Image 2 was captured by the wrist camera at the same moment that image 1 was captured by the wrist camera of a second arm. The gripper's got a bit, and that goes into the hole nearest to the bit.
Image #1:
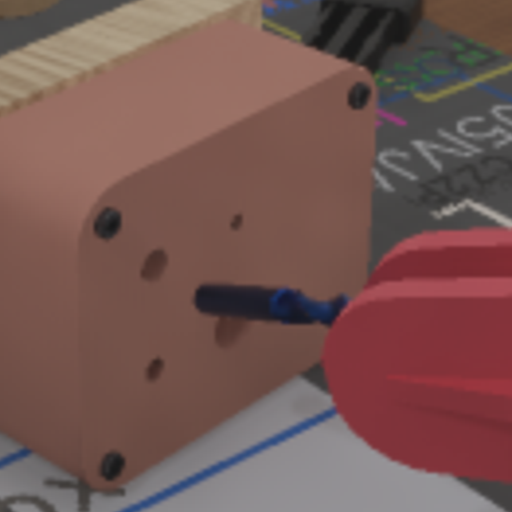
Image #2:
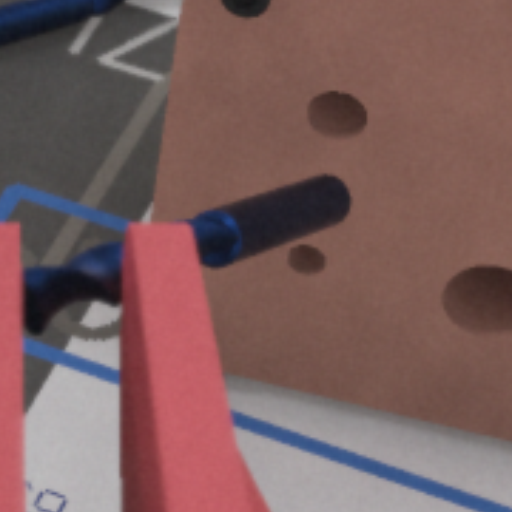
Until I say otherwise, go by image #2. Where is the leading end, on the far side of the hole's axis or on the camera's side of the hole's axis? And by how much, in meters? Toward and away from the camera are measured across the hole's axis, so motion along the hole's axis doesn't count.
far side, 0.002 m

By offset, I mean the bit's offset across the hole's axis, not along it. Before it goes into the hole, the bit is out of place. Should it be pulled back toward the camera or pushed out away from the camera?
Pulled back

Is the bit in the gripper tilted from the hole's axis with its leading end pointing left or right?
right

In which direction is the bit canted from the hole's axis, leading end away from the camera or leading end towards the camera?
away

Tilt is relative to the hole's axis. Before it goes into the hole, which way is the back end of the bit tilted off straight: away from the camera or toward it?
The back end is tilted 28° toward the camera.

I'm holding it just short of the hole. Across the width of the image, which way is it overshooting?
To the right.

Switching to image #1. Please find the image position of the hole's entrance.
[154, 266]

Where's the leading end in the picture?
[207, 298]

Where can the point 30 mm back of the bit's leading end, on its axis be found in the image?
[307, 307]

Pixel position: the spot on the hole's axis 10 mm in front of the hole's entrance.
[206, 292]

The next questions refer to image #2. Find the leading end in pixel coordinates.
[327, 199]

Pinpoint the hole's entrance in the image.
[337, 115]

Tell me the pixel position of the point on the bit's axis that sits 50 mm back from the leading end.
[59, 292]

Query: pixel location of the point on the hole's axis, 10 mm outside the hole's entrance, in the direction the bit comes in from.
[317, 186]

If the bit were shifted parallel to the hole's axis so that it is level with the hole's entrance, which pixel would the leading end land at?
[345, 135]

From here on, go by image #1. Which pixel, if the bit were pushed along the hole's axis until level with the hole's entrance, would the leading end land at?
[159, 275]
